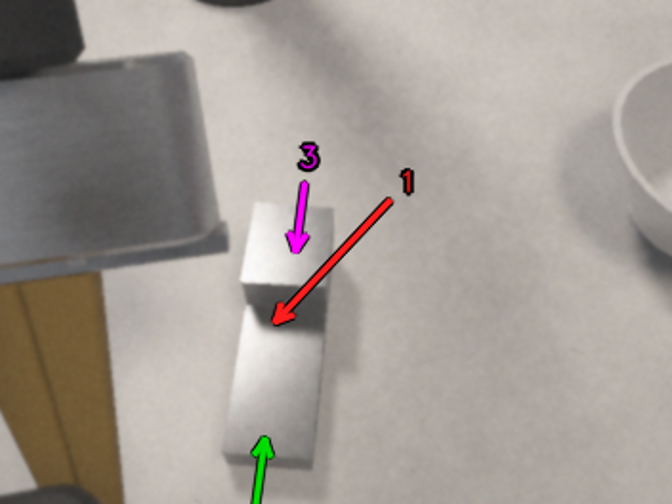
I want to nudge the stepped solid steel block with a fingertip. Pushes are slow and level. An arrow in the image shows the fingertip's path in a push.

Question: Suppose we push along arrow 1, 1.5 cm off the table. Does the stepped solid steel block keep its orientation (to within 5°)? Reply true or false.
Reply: false
